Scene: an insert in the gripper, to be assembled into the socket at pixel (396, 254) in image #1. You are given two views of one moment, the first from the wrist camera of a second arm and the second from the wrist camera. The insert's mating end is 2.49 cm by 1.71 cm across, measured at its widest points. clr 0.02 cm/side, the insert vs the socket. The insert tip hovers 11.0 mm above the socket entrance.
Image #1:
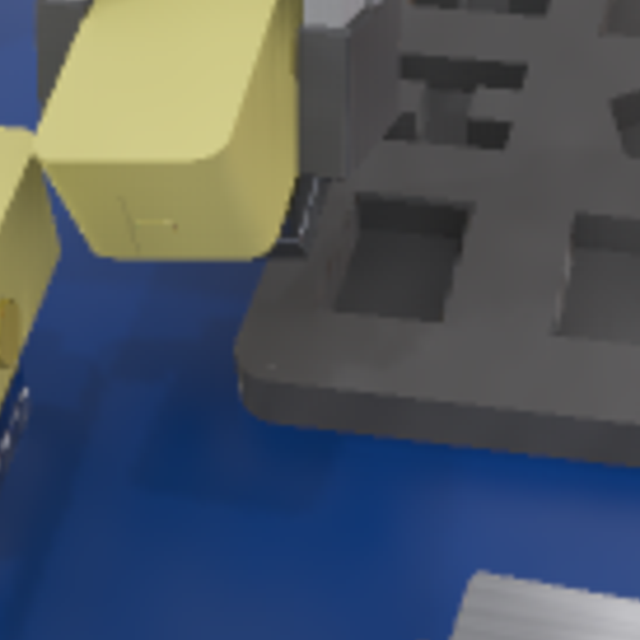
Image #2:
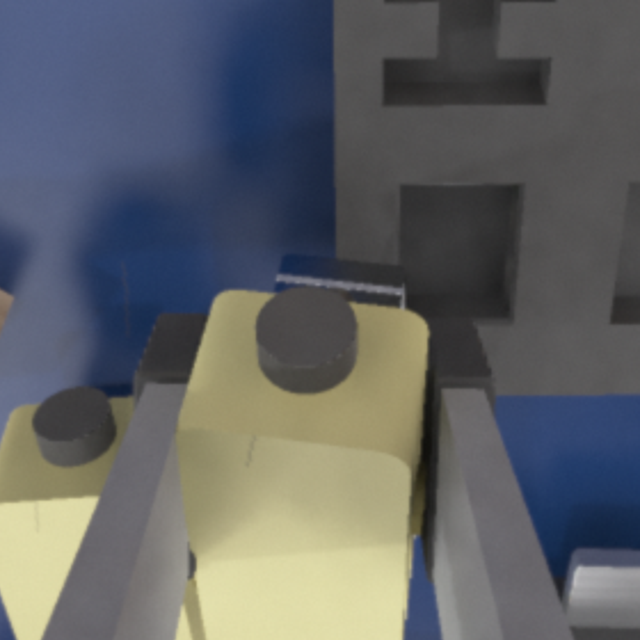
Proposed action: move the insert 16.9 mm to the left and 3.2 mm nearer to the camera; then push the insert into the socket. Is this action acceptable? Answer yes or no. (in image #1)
No. That move goes the wrong way. Tilt the insert's back end 12° to the right and 8° further from the camera, pivoting on its tip. Move the insert 16.9 mm to the right and 3.2 mm nearer to the camera. Then guide it straight in.

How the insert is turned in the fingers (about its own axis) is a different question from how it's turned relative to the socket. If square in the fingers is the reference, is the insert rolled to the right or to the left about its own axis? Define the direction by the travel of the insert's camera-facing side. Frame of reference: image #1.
Right

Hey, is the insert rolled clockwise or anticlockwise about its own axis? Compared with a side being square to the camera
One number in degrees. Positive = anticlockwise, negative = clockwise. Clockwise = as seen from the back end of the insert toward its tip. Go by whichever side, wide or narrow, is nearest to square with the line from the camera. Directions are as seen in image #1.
-33

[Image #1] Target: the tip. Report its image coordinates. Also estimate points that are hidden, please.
(273, 193)

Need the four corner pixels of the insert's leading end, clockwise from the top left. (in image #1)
(241, 132), (344, 131), (308, 259), (199, 258)

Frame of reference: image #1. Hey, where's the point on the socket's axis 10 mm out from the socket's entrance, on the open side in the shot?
(392, 202)

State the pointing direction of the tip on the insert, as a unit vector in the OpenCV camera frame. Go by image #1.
[0.21, 0.62, 0.75]

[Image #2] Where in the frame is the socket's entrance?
(456, 257)

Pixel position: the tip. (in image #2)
(345, 314)

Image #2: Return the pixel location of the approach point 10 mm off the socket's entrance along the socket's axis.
(463, 298)

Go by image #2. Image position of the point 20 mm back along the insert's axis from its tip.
(323, 432)

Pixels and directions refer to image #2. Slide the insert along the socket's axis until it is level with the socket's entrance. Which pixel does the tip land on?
(345, 268)

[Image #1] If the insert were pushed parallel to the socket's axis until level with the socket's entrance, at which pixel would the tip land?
(280, 251)
